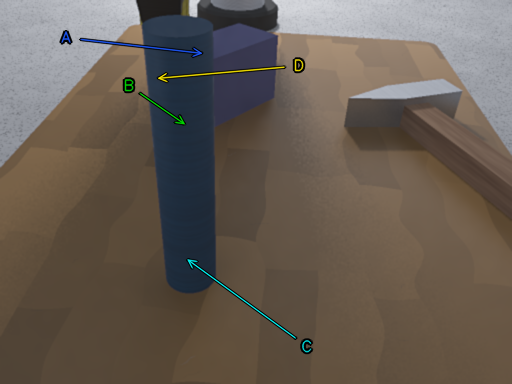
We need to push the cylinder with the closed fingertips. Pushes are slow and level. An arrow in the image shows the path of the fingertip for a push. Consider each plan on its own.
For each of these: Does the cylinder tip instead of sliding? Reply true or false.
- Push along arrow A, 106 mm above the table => true
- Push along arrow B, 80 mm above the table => true
